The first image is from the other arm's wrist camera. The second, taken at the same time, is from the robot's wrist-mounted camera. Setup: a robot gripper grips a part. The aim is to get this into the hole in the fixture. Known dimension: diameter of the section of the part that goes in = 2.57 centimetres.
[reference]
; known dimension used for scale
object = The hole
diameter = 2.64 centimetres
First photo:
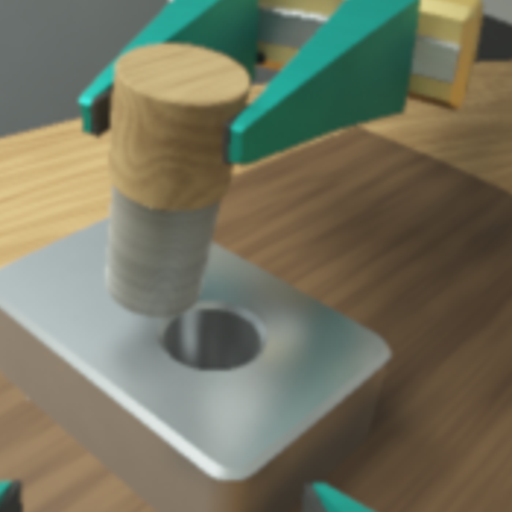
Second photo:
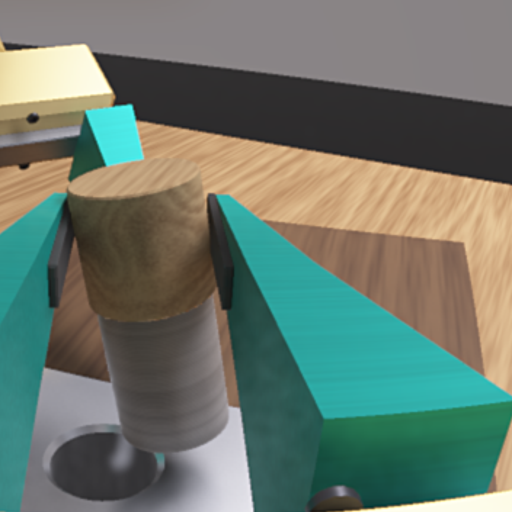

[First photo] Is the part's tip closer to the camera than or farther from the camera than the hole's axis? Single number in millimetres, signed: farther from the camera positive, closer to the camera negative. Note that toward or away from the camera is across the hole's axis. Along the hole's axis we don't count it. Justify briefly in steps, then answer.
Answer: The first photo: lower end at [153, 282], hole at [212, 334]
The second photo: lower end at [175, 420], hole at [103, 460]
Let g be the gap along the axis, d the offset away from the first photo's camera, and s the offset to the right in the first photo
s ≈ -15.7 mm
In the first photo it looks 12.7 mm out along the axis: 0.78 g + 0.63 d + 0.04 s = 12.7
In the second photo it looks 9.1 mm out along the axis: 0.75 g - 0.61 d - 0.26 s = 9.1
Solving: g = 11.9 mm, d = 6.4 mm
Final answer: 6.4
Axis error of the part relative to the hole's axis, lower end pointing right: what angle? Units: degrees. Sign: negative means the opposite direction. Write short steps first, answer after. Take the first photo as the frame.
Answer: Lower end at [153, 282]
50 mm back along its center line: [177, 116]
If it were straight, that would be at [150, 101]
The difference has a component of 28.2 px right
At about 4.58 px/mm, that's 28.2 / 4.58 = 6.2 mm
Its rear end leans asin(6.2 / 50) = 7° that way, so its lower end points left
Final answer: -7
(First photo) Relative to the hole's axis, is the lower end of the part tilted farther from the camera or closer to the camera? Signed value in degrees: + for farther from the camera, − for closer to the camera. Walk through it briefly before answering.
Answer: If it were straight, the part would be seen about 55° from end-on
It's seen about 47° from end-on
Its rear end leans 55 - 47 = 8° closer to the camera, so its lower end points farther from the camera
Final answer: 8
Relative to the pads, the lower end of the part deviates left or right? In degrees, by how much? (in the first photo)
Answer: left, 10°
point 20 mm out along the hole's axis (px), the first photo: [215, 271]
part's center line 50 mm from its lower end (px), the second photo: [141, 226]
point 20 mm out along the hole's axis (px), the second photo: [102, 396]
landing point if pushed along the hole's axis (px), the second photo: [173, 457]
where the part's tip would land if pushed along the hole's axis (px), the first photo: [154, 318]
